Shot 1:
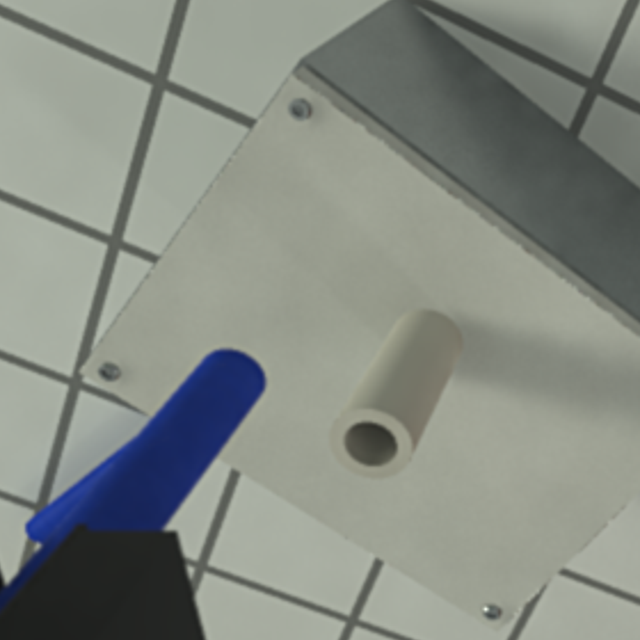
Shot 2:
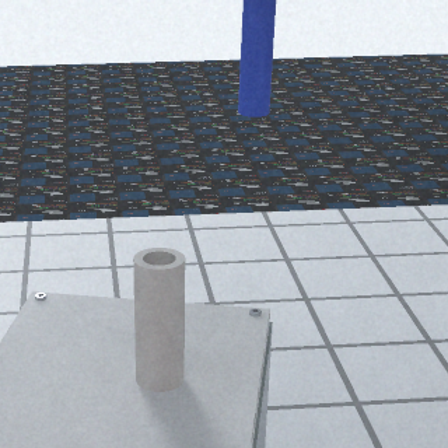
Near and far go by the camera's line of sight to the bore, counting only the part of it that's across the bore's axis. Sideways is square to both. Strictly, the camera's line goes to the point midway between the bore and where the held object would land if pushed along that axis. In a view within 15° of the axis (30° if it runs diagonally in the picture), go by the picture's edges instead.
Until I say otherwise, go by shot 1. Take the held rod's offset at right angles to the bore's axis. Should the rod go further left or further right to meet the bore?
right
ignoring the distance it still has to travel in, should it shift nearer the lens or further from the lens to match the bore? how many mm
further from the lens, 28.7 mm
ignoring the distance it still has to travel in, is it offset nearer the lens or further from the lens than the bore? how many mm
nearer the lens, 28.7 mm
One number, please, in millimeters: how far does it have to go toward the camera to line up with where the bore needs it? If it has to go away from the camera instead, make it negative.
-28.7 mm
